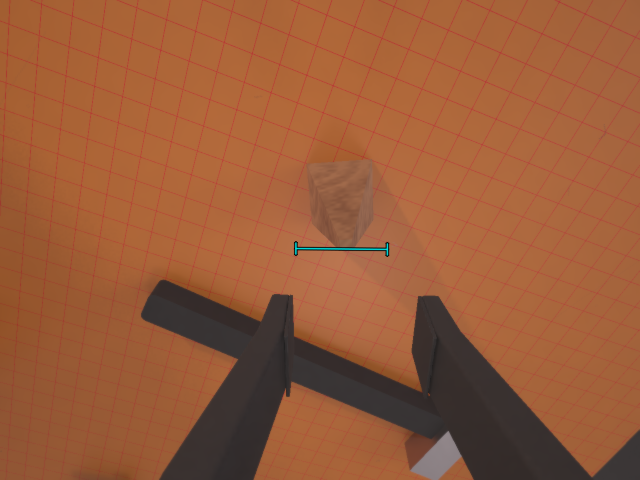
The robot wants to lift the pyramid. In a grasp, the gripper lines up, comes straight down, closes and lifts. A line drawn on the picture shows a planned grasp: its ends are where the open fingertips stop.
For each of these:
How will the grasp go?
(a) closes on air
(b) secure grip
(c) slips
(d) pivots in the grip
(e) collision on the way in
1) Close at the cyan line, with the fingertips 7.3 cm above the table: a
